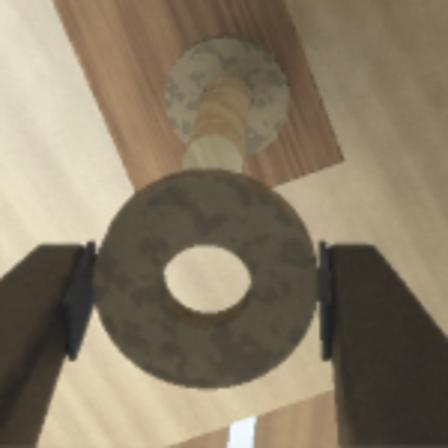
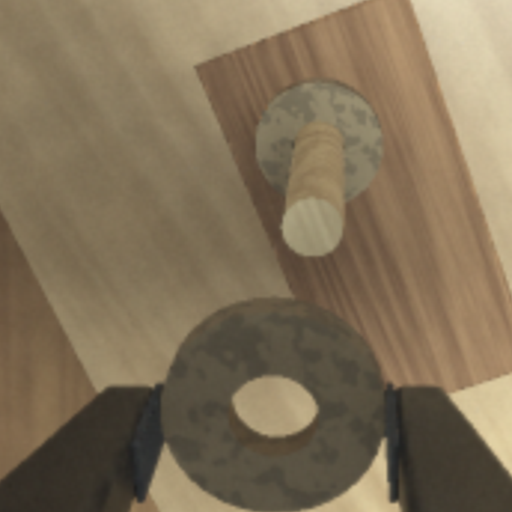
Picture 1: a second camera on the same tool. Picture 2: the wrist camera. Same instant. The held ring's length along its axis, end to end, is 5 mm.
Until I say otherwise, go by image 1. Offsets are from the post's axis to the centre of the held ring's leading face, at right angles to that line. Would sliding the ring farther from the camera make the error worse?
No

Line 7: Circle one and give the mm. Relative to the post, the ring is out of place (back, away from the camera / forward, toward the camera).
Forward, toward the camera, 3 mm
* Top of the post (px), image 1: (212, 164)
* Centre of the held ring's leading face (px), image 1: (208, 272)
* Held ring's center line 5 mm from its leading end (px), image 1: (206, 287)
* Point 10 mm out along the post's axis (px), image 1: (208, 180)
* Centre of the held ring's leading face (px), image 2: (276, 397)
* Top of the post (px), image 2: (312, 227)
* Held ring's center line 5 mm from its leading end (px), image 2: (273, 416)
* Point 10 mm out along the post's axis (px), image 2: (310, 247)
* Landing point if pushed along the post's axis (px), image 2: (295, 240)
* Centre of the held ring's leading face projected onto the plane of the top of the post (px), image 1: (229, 152)
